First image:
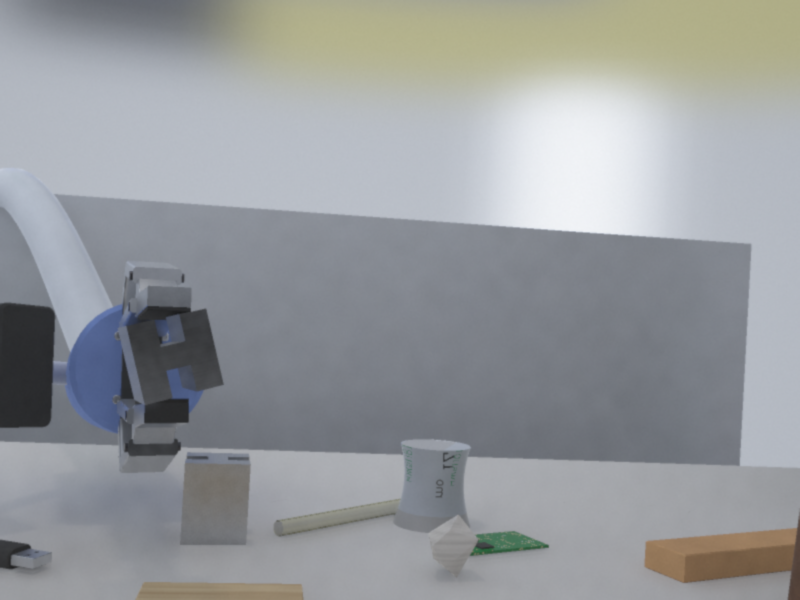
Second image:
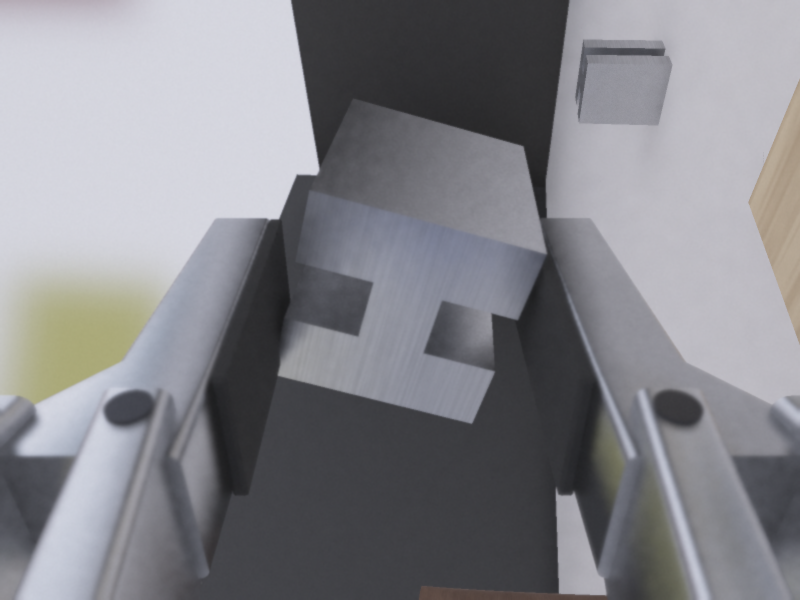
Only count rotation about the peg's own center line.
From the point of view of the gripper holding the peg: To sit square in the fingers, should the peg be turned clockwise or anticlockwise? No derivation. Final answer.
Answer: Anticlockwise
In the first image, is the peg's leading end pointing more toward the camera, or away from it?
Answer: Toward
